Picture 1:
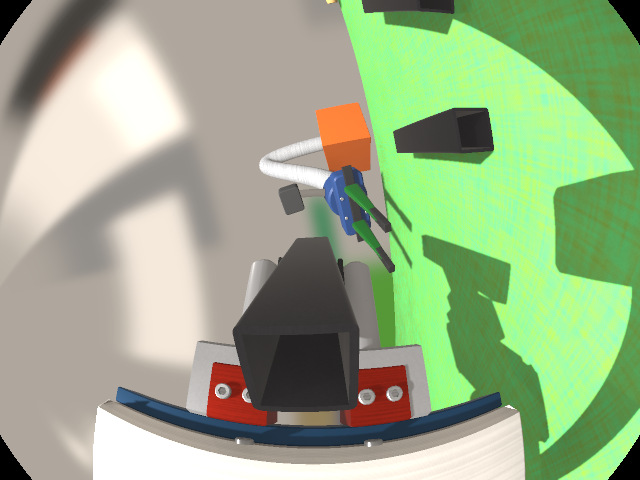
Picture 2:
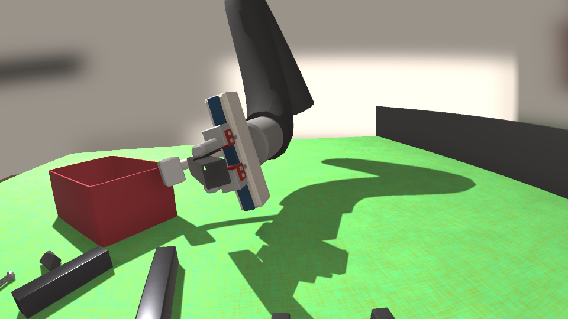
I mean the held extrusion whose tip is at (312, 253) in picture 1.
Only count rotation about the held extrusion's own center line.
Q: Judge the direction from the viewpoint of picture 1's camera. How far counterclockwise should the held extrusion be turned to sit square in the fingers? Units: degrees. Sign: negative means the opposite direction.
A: -5
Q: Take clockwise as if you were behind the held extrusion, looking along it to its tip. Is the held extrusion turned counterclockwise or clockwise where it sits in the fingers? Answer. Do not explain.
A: Counterclockwise
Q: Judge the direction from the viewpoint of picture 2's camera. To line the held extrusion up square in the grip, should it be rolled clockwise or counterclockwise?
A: Counterclockwise
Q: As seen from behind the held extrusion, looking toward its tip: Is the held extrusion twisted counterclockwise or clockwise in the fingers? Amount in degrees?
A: 5° counterclockwise
